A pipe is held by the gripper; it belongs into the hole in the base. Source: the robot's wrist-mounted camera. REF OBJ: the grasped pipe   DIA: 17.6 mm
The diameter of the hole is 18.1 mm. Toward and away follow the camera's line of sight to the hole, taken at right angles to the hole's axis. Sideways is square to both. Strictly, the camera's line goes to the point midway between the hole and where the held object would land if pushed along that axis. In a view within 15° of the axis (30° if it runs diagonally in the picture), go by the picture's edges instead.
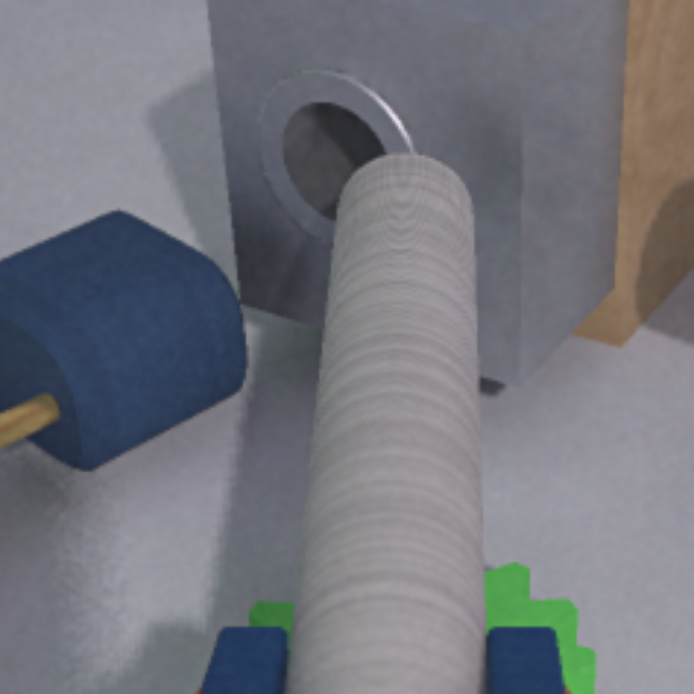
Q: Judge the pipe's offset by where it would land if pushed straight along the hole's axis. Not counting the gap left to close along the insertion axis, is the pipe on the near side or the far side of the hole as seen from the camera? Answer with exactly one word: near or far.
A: near
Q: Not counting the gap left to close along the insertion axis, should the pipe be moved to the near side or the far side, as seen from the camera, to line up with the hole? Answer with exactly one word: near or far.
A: far
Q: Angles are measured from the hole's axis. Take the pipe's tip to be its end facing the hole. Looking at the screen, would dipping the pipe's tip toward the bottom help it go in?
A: Yes
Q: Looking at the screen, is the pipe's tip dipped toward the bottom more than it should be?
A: No
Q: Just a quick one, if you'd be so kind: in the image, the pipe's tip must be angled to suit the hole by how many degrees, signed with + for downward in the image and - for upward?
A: +18°
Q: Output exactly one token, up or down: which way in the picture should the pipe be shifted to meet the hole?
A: up
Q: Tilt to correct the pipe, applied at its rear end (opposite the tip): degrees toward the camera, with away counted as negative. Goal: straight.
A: -24°
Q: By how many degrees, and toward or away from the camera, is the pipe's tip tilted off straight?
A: 24 degrees, away from the camera.
